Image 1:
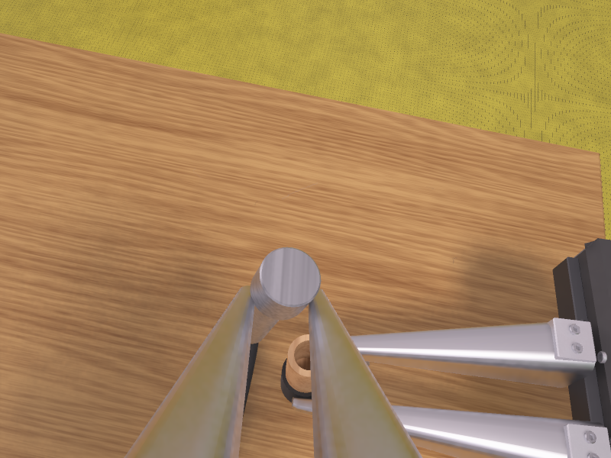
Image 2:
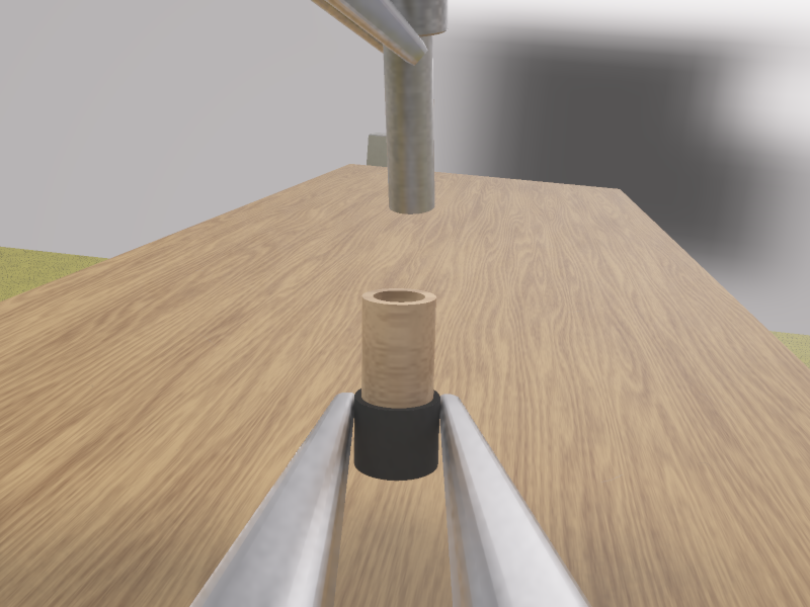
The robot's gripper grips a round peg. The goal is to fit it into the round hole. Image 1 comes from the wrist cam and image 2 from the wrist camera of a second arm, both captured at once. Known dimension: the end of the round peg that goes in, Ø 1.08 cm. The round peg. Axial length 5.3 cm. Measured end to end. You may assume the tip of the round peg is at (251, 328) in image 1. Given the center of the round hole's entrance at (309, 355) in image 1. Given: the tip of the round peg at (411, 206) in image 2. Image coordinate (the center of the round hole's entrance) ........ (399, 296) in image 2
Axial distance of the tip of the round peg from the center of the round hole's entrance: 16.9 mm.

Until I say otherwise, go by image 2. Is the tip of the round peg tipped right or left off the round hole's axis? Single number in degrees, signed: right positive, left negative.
3
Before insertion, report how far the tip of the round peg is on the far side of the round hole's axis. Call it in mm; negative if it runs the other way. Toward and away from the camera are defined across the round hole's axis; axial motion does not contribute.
21
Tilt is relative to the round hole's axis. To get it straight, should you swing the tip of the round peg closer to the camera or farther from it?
closer
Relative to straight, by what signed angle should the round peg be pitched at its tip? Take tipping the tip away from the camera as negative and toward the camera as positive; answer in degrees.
+13°
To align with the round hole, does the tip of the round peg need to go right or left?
left
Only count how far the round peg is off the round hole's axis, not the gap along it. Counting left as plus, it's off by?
-2 mm
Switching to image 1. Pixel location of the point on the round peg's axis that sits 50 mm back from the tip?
(288, 279)
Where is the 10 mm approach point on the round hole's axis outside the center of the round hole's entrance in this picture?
(311, 346)
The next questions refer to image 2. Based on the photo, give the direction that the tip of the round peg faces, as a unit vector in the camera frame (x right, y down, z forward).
[0.03, 0.90, 0.44]
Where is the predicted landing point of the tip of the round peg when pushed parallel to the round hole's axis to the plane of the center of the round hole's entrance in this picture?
(410, 276)
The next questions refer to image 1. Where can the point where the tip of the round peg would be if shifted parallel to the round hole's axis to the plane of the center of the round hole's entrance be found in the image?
(251, 343)
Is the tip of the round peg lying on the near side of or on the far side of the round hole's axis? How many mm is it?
far side, 2 mm
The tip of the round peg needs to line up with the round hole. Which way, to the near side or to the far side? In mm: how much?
near side, 2 mm
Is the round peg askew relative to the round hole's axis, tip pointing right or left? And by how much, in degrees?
left, 13°
